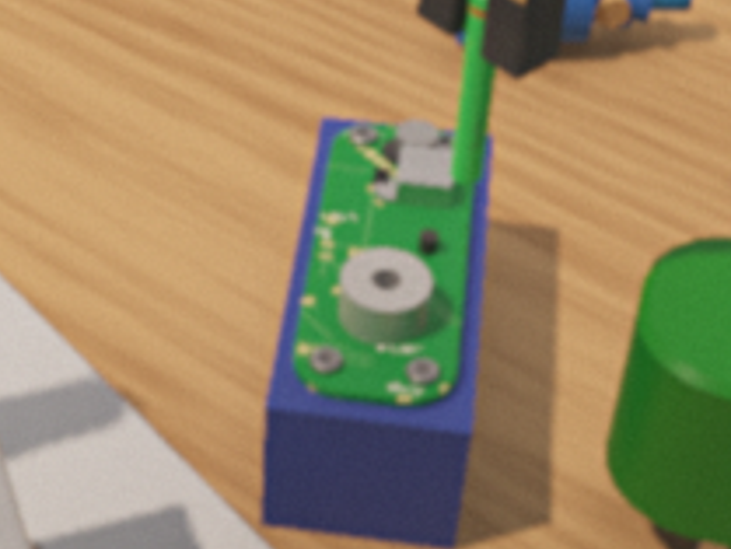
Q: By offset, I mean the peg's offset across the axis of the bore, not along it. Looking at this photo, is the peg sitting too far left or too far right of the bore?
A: It's sitting too far right.
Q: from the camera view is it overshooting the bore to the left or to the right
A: to the right
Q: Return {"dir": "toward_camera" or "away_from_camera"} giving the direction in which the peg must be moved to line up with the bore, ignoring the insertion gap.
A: {"dir": "away_from_camera"}
